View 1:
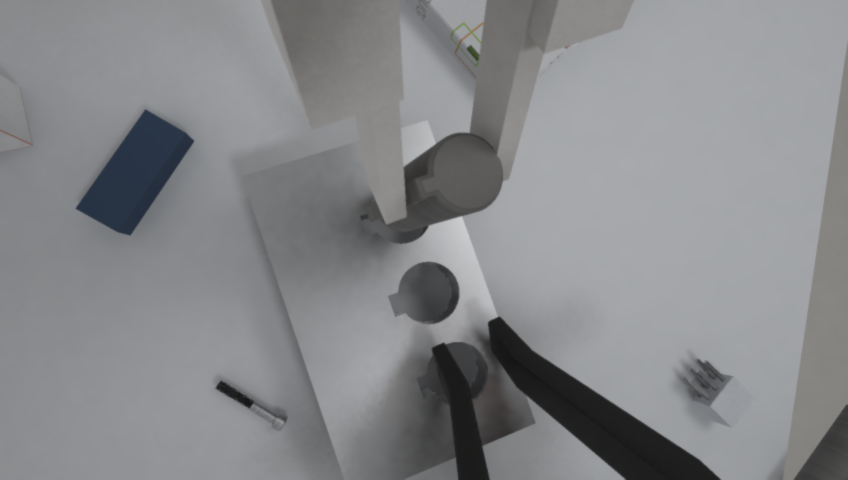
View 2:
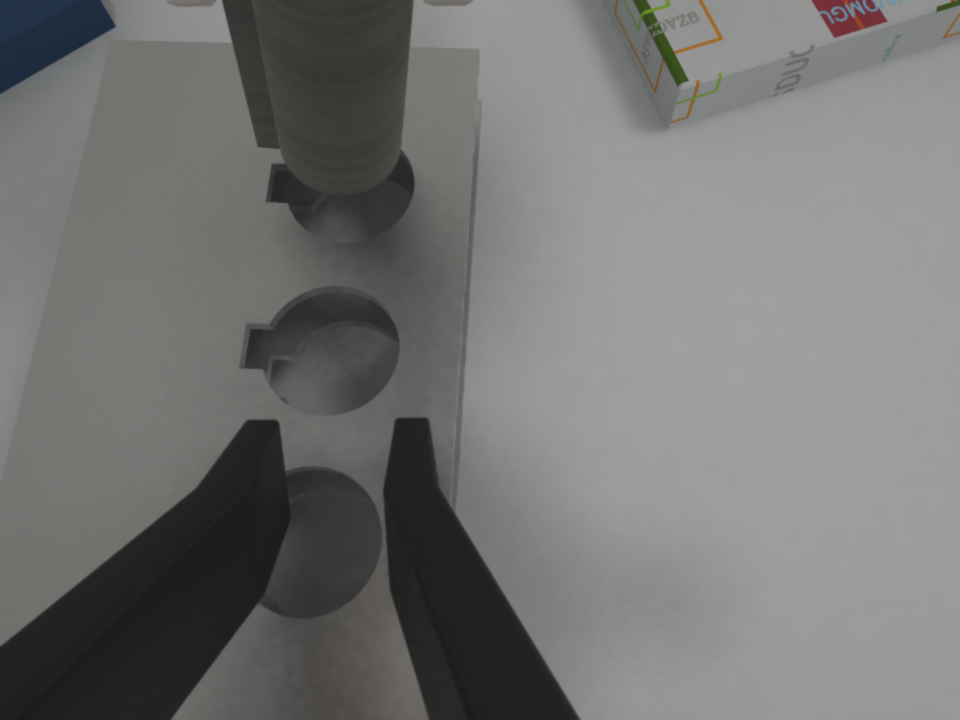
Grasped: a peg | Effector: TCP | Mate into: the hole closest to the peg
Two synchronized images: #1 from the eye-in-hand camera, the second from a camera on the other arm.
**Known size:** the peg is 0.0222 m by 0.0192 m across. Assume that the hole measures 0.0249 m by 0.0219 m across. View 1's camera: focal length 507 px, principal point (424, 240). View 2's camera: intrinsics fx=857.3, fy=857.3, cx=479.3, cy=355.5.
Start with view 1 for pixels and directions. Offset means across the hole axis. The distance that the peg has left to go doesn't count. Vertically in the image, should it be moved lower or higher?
Lower
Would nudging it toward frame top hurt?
Yes
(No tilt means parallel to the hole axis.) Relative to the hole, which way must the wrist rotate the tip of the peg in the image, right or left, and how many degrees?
Right, 11 degrees
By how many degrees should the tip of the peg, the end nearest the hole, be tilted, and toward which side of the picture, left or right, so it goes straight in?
11° to the right
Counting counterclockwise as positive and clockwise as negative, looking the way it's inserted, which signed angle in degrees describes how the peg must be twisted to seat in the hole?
-2°
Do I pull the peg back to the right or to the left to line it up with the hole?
right
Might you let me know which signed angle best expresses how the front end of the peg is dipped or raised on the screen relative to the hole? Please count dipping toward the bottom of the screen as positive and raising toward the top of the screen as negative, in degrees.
-2°
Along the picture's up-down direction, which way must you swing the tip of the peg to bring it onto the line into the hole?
Downward
